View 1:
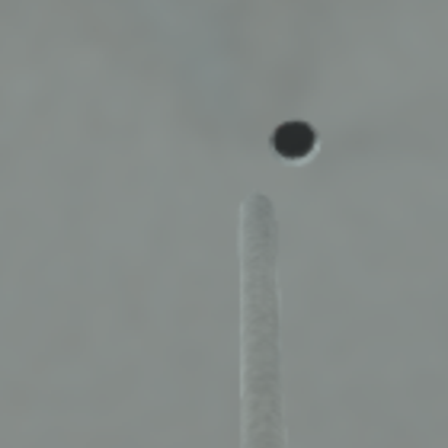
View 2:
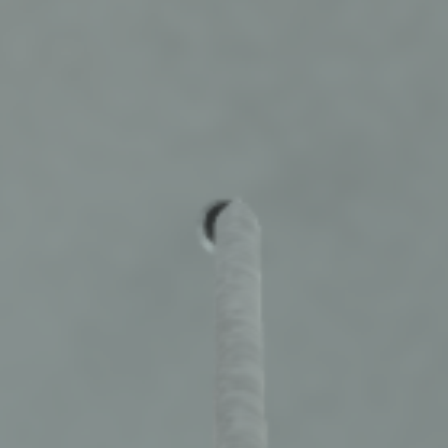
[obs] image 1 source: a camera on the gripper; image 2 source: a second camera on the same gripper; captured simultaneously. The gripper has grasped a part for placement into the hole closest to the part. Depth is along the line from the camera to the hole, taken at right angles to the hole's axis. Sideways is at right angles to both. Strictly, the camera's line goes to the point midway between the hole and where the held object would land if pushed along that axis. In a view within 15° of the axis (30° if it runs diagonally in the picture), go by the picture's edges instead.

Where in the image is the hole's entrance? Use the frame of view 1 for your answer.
(294,143)

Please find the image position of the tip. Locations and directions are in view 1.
(256,192)

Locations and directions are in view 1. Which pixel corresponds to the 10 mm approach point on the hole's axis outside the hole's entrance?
(303,200)

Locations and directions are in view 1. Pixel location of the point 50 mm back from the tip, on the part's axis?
(263,436)

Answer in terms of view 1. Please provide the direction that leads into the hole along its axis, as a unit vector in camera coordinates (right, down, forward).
[-0.06, -0.69, 0.72]

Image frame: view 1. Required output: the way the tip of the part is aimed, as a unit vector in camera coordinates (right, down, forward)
[-0.01, -0.55, 0.84]

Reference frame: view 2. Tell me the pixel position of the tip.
(236,200)

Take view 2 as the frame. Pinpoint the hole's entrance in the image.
(226,228)

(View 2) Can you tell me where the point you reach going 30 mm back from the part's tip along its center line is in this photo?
(238,376)

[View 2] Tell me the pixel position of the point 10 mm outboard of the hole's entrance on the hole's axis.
(205,268)

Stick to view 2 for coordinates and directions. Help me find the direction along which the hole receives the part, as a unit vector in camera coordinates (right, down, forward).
[0.25, -0.41, 0.88]

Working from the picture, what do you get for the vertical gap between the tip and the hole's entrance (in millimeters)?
5 mm

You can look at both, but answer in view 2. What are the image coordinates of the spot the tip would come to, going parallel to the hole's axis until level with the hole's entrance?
(246,181)

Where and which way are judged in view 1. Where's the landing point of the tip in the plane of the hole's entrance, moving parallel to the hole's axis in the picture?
(253,162)

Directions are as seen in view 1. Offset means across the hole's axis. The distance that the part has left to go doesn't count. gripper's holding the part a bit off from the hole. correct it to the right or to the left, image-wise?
to the right

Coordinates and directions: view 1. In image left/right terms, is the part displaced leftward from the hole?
Yes

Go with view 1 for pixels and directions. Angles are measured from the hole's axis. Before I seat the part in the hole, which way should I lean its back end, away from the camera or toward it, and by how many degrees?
Away from the camera, by 11 degrees.

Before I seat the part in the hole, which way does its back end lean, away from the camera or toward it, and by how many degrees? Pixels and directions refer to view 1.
Toward the camera, by 11 degrees.

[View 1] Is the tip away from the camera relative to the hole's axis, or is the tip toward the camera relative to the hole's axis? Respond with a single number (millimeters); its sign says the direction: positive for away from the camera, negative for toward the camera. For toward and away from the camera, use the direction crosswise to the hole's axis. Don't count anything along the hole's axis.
+1

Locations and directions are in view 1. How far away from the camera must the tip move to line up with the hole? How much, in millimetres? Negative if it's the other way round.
-1

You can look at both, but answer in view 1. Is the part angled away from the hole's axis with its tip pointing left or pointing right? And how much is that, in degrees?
Right, 2°

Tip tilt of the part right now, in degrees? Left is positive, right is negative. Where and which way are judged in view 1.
-2°
